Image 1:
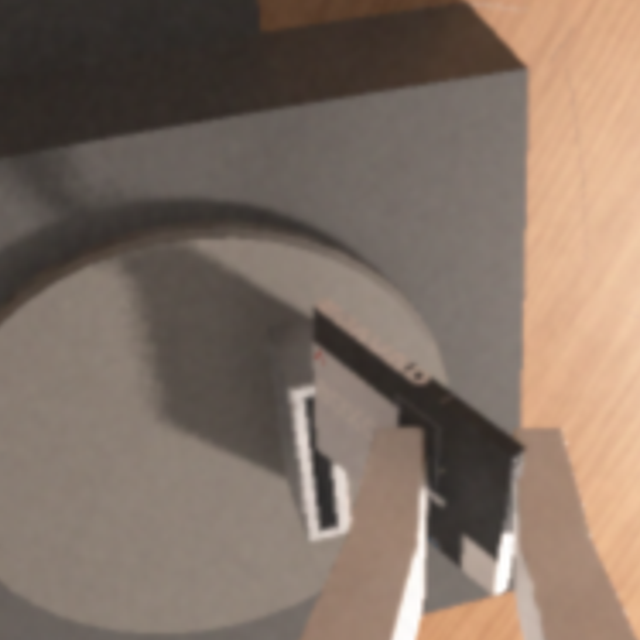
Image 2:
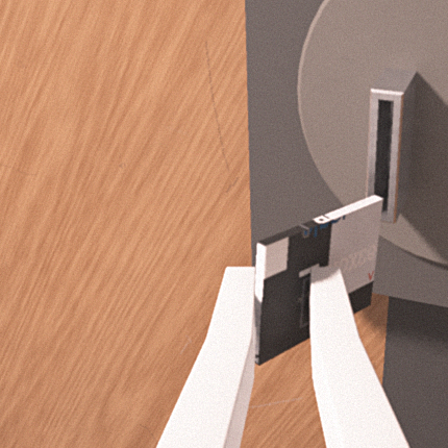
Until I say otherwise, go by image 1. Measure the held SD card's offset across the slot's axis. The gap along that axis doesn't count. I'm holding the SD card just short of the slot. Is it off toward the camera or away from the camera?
It's off toward the camera.
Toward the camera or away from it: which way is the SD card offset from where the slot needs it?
Toward
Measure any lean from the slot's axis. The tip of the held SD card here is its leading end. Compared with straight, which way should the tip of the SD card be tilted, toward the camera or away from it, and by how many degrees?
Away from the camera, 11°
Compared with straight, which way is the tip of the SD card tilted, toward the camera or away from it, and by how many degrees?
Toward the camera, 11°
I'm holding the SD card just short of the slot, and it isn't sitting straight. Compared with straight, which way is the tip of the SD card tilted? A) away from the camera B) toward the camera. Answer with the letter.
B
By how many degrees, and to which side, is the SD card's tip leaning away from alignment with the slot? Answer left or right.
24 degrees, left
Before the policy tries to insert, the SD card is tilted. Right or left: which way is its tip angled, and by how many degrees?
Left, 24 degrees
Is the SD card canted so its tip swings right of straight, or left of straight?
Left
